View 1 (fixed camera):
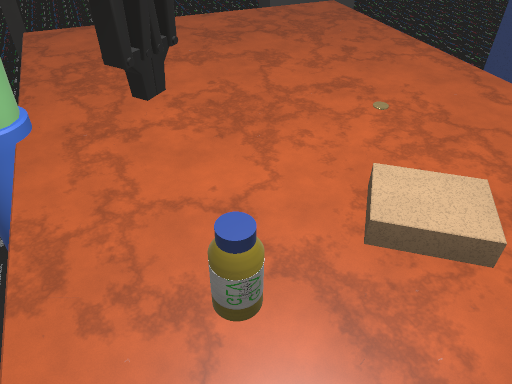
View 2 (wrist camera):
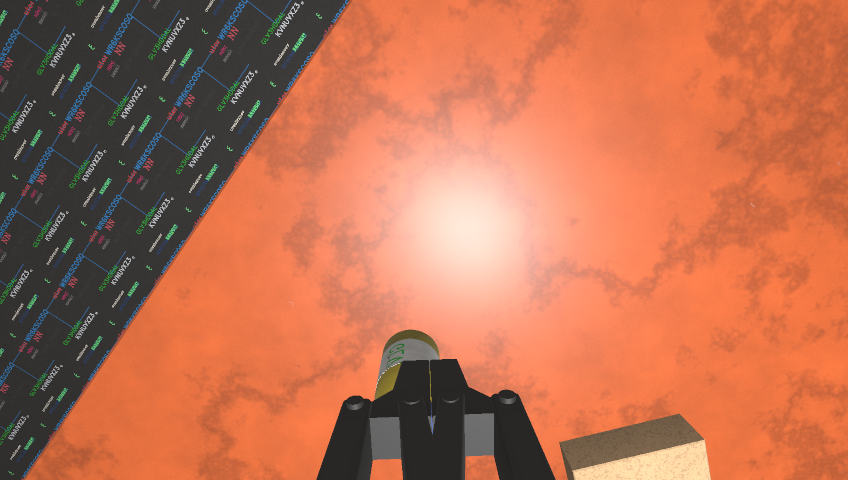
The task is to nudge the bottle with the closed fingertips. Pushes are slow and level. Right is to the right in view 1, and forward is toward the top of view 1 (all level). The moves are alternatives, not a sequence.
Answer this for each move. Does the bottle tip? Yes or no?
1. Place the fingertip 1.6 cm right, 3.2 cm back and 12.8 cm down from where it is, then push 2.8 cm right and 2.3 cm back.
No
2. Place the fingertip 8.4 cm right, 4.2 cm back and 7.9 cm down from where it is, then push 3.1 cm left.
Yes
